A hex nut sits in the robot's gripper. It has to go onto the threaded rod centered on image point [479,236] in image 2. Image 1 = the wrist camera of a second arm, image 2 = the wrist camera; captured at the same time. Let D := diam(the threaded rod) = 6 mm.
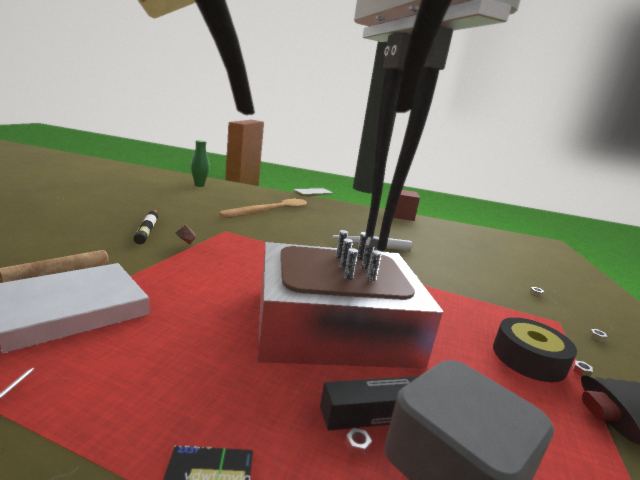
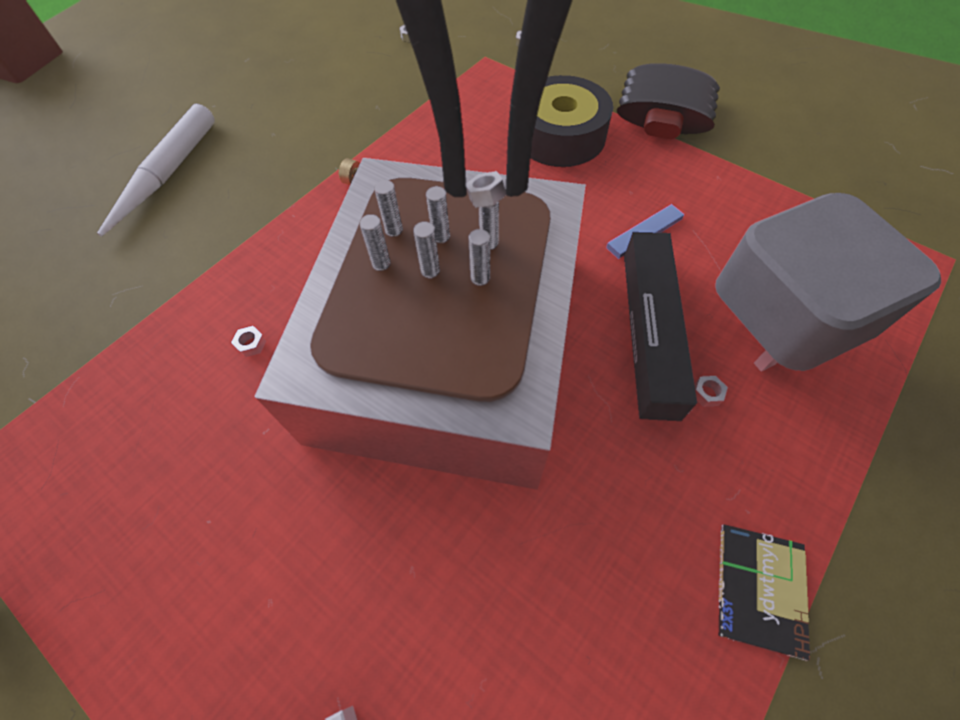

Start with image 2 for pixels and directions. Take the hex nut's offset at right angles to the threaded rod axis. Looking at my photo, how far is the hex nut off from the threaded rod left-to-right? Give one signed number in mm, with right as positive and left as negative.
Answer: +2.7 mm
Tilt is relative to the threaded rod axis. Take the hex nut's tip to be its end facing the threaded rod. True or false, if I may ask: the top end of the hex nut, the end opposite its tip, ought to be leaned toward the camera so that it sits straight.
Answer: True
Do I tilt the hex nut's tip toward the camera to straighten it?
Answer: No.
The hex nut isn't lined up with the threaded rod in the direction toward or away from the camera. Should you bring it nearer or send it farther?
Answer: Nearer
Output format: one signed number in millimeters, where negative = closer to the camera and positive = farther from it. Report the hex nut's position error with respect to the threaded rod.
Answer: 12.1
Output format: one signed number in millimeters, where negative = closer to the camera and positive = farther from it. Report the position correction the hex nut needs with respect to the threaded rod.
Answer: -12.1
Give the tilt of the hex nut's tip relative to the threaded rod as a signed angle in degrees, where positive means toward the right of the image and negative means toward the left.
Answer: +14°
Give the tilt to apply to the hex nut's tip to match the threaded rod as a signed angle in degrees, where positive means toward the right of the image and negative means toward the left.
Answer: -14°
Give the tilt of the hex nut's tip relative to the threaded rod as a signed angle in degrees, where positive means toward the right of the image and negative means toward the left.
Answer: +14°
